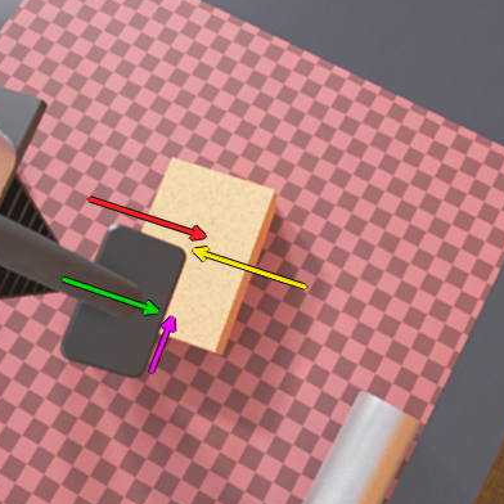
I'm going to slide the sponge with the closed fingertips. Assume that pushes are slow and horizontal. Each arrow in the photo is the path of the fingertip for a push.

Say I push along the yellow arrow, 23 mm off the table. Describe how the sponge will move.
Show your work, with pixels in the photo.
The push goes from [304, 286] to [195, 250].
In the photo, it goes mostly left.
The center of mass is at [197, 256]. Projected to the push's height, it's at [194, 252].
The push's line passes through the center of mass.
Pushing left, through the center of mass, slides it with almost no turn.
Answer: It slides along with almost no turn.
